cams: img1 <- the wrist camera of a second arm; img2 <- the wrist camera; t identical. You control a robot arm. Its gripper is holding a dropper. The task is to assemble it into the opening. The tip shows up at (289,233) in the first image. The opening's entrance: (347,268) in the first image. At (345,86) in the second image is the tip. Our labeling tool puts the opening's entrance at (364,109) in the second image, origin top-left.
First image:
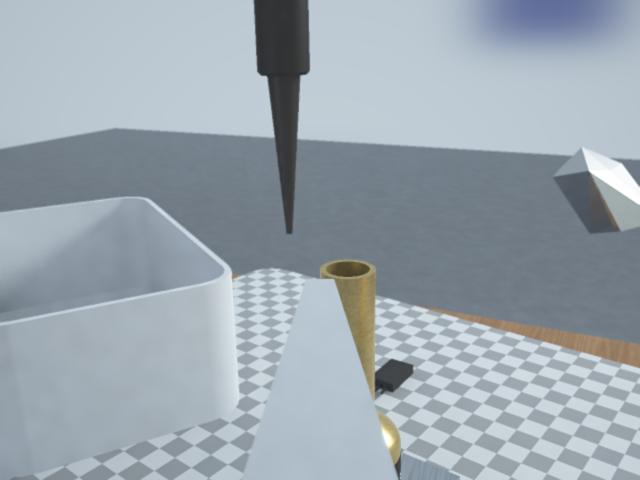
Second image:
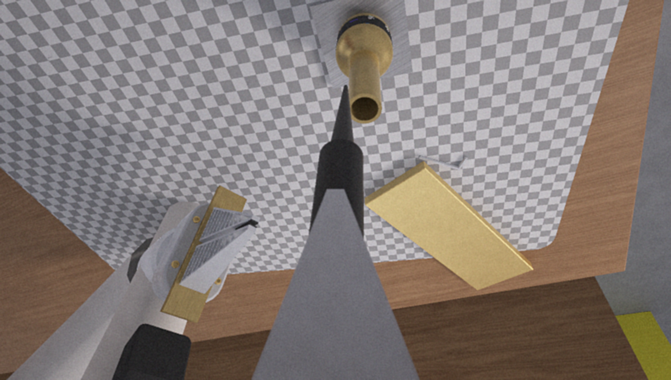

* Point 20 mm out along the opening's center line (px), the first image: (347,203)
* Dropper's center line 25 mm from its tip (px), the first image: (286,151)
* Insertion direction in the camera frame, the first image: [0.02, 0.95, 0.31]
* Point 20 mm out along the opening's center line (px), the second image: (364,134)
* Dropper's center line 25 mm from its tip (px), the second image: (343,119)
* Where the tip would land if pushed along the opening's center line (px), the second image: (346,76)
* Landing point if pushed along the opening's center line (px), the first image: (290,261)
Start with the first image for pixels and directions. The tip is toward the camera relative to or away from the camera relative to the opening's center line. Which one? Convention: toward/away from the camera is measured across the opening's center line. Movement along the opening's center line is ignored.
Away
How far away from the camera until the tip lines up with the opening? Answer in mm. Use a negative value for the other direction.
-7.3
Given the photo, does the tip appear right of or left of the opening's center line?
Left
